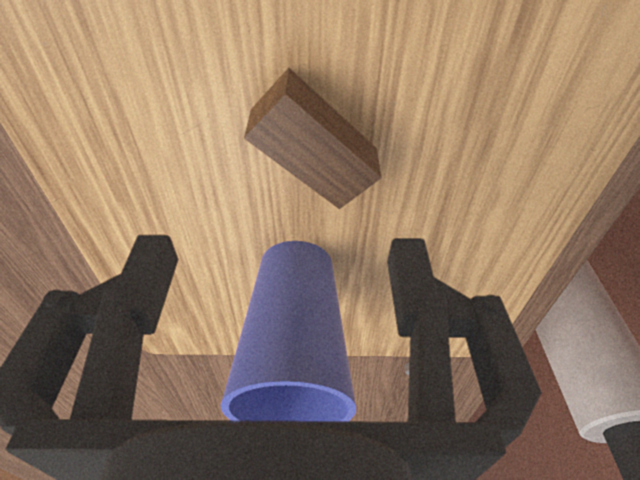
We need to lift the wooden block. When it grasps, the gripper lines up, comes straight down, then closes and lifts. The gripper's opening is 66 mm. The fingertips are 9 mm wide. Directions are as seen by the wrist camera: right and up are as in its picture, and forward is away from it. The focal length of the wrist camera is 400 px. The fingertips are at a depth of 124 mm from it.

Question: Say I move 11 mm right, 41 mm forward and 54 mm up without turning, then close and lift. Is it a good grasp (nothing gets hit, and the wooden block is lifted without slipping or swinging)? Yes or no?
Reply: Yes

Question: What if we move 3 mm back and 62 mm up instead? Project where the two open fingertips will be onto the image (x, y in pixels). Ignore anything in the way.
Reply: (172, 42) and (390, 46)

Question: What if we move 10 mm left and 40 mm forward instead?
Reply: (185, 245) and (346, 248)

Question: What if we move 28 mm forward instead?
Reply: (202, 246) and (376, 248)

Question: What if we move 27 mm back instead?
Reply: (134, 250) and (408, 253)
